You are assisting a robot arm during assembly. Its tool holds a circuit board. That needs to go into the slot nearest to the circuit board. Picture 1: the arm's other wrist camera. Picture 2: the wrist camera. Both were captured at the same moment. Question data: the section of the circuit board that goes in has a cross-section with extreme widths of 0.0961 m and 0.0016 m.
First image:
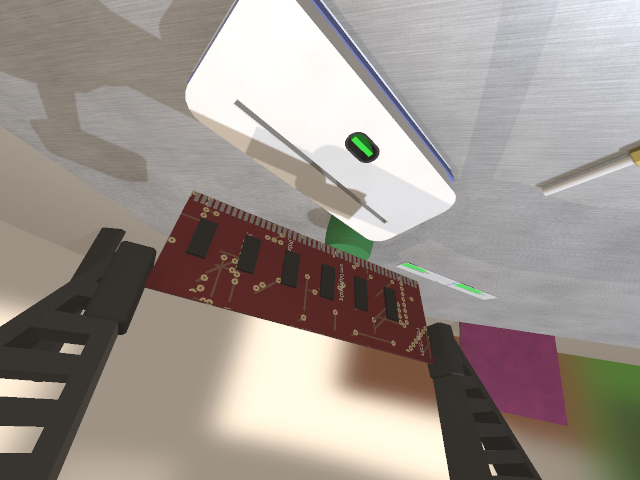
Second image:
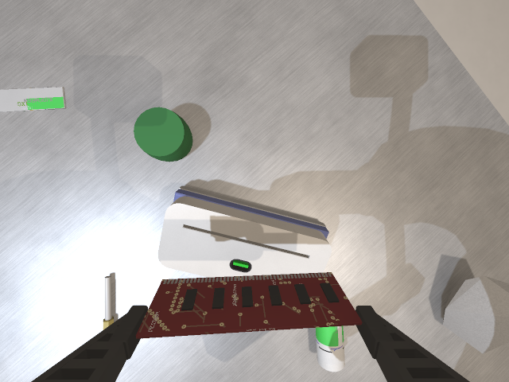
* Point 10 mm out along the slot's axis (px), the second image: [247, 249]
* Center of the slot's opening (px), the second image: [247, 242]
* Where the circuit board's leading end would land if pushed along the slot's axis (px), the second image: [250, 241]
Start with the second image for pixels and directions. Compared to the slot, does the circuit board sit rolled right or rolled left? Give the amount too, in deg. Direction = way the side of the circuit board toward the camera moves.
15.2° left
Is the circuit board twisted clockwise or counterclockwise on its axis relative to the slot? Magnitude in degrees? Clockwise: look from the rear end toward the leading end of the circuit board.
15.2° counterclockwise
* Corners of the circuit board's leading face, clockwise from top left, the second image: [167, 278], [327, 272], [327, 274], [167, 281]
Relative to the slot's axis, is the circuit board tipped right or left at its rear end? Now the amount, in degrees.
4.0° right
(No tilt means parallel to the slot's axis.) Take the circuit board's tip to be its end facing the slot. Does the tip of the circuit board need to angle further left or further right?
Further right
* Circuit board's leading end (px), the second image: [249, 276]
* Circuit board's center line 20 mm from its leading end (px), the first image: [320, 290]
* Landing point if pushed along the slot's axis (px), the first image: [322, 174]
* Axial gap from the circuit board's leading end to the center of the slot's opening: 39.9 mm
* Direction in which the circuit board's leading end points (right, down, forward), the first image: [0.05, -0.77, 0.63]
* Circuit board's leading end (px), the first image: [322, 244]
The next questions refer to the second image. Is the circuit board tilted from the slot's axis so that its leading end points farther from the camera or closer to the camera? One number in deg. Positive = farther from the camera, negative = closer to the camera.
-1.0
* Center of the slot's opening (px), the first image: [326, 175]
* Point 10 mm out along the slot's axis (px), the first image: [326, 190]
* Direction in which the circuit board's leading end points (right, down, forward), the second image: [-0.08, -0.30, 0.95]
